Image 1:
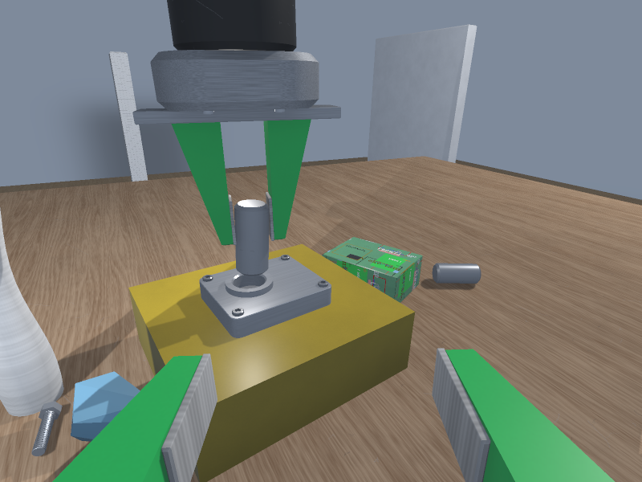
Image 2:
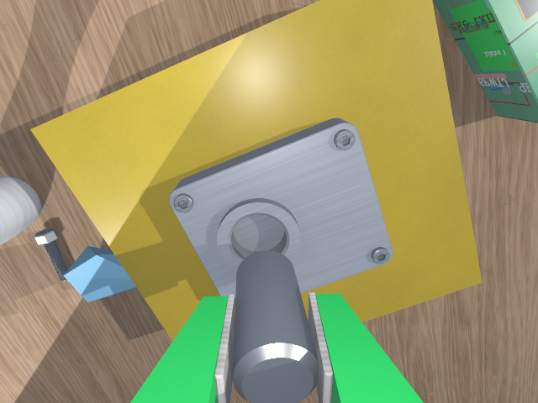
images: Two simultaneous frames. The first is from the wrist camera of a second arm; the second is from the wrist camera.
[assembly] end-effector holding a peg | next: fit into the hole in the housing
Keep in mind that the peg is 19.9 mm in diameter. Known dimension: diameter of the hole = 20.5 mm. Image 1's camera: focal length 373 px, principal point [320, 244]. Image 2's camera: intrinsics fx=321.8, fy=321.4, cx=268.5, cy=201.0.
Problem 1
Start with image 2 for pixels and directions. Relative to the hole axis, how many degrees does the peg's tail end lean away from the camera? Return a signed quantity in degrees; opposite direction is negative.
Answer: 0
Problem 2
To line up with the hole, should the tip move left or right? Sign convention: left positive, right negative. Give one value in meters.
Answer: 0.0020
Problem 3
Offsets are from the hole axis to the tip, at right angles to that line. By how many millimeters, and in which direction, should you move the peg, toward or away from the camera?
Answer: 6.8 mm toward the camera
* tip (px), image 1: [252, 270]
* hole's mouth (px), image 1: [249, 280]
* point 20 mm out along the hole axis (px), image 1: [247, 251]
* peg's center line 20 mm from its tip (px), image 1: [252, 240]
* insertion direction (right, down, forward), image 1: [-0.02, 0.92, 0.39]
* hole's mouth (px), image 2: [258, 241]
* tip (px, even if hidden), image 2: [265, 272]
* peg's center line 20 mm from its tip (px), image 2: [269, 312]
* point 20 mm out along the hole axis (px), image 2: [259, 272]
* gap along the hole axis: 0.0103 m
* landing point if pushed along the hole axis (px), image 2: [264, 257]
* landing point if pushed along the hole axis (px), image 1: [253, 284]
